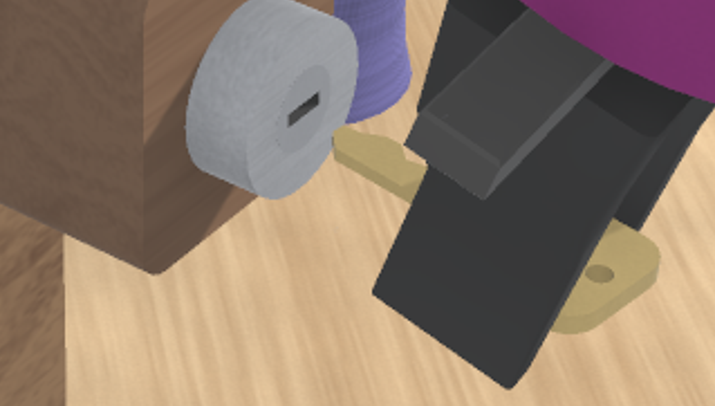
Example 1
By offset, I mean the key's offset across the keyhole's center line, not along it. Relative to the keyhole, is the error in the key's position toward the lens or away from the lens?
Toward the lens
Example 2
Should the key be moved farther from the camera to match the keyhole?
Yes
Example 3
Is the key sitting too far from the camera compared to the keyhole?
No
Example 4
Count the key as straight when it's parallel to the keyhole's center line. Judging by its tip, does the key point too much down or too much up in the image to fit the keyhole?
up
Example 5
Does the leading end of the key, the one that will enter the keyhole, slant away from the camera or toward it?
away
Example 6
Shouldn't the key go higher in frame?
Yes
